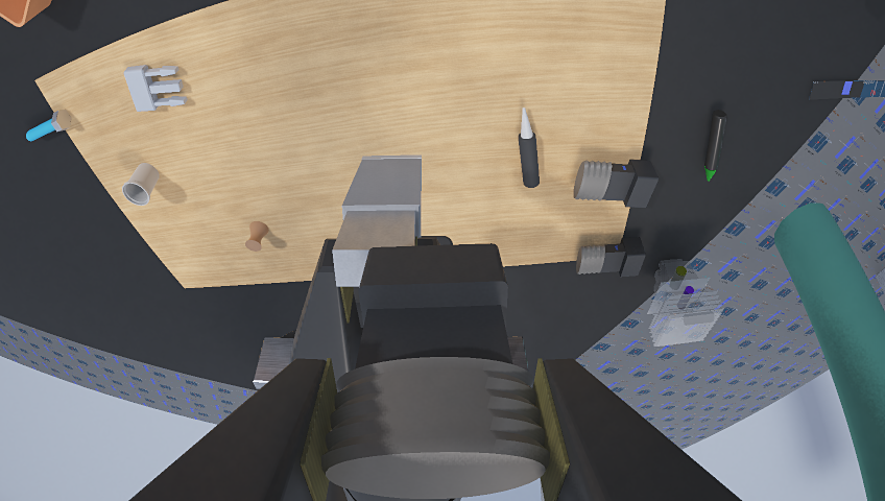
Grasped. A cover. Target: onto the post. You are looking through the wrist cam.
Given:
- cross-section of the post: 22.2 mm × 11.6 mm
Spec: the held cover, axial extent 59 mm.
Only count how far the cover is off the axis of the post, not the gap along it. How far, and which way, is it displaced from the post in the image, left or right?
16.5 mm right
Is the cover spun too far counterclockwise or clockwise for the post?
Counterclockwise
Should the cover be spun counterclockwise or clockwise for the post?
Clockwise
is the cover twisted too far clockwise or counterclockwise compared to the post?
counterclockwise
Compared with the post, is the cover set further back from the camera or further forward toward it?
Further forward
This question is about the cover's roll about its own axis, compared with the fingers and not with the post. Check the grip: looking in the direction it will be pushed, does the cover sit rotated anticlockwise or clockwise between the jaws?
It sits rotated anticlockwise between the jaws.
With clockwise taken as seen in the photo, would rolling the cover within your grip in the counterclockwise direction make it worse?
Yes
